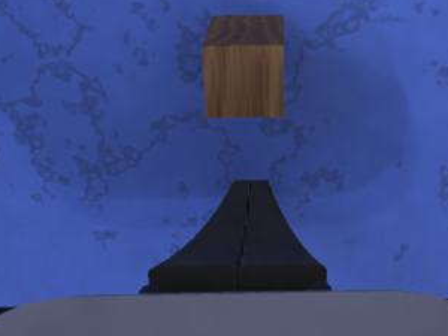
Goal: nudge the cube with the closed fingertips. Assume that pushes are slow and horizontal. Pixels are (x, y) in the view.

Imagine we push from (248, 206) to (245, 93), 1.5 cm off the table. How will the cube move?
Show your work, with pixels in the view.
In the view, it goes mostly up.
The center of mass is at (246, 63). Projected to the push's height, it's at (245, 72).
The push's line passes through the center of mass.
Pushing up, through the center of mass, slides it with almost no turn.
Answer: It slides along with almost no turn.
